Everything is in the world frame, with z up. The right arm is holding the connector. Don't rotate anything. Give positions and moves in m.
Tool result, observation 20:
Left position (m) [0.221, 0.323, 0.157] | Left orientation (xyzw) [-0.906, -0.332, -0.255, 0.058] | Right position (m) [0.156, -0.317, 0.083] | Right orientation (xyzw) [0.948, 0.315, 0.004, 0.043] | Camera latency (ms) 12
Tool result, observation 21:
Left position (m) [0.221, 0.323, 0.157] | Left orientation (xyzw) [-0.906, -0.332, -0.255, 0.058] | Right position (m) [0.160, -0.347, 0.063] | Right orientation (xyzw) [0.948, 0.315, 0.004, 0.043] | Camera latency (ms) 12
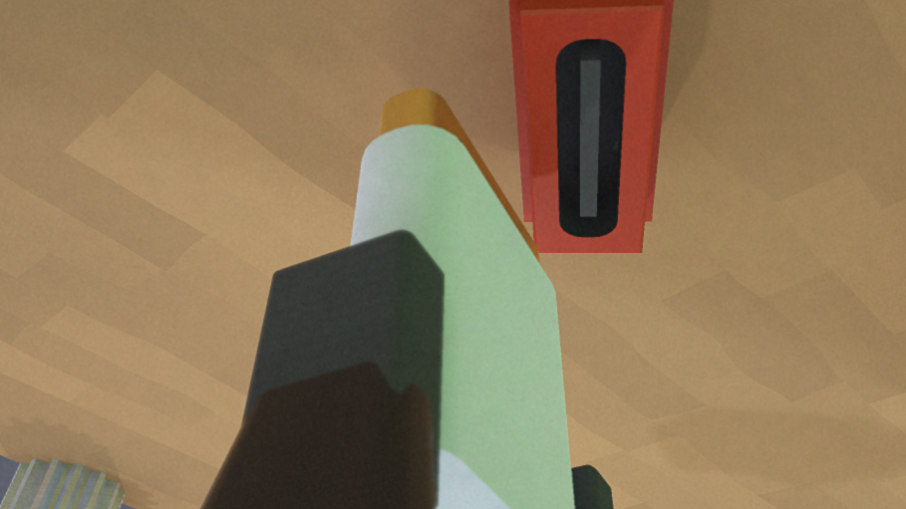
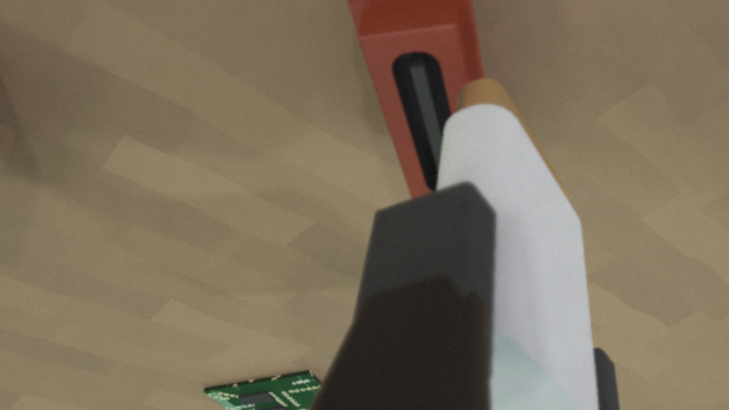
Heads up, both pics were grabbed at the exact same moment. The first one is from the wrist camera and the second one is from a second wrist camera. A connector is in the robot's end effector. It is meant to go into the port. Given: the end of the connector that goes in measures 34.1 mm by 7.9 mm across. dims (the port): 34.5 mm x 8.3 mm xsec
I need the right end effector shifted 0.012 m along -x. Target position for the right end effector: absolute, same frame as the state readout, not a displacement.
[0.148, -0.347, 0.063]
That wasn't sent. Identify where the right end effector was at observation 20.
[0.156, -0.317, 0.083]
